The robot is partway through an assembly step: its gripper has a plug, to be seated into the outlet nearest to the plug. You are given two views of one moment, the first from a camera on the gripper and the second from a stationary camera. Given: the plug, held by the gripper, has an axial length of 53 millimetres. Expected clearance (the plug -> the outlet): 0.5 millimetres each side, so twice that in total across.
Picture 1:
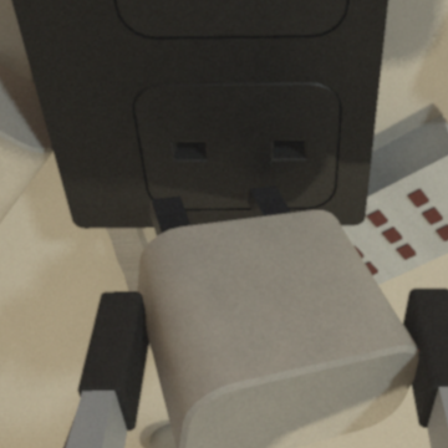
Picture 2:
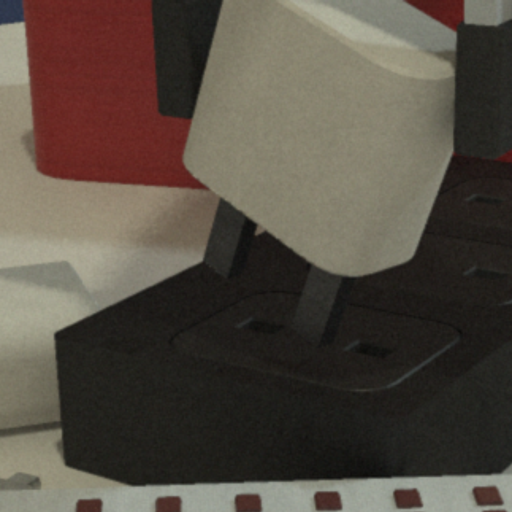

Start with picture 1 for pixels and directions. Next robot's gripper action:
Swing the plug's back end 20° left, pivoting on its tip. Roll it 10° counterclockwise, as seen from its back end. Move the plug 5 mm right and 8 mm closer to the camera. Then guide it straight in.
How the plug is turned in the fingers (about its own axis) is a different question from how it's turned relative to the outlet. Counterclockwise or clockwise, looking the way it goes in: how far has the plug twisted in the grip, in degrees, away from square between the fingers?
clockwise, 10 degrees
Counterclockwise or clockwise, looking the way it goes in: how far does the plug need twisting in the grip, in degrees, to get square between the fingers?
counterclockwise, 10 degrees
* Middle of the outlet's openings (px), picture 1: (239, 151)
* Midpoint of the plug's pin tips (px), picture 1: (214, 197)
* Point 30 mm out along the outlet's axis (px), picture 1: (233, 251)
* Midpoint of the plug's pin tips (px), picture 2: (265, 303)
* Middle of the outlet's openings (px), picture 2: (315, 337)
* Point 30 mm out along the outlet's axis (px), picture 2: (315, 166)
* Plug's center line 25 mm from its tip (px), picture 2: (306, 173)
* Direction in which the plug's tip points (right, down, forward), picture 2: [-0.24, 0.76, 0.61]
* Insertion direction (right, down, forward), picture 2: [0.03, 0.89, 0.45]
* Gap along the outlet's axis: 7 mm
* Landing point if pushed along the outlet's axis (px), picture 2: (266, 343)
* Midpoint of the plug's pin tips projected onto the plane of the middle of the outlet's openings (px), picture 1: (216, 175)
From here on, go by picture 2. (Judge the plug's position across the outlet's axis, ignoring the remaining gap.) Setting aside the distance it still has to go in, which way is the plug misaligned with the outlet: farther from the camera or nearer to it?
Nearer
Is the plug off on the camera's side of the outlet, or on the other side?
the camera's side
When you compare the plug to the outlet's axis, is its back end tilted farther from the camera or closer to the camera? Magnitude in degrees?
12° closer
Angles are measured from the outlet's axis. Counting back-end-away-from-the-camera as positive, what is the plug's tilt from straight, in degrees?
-12 degrees
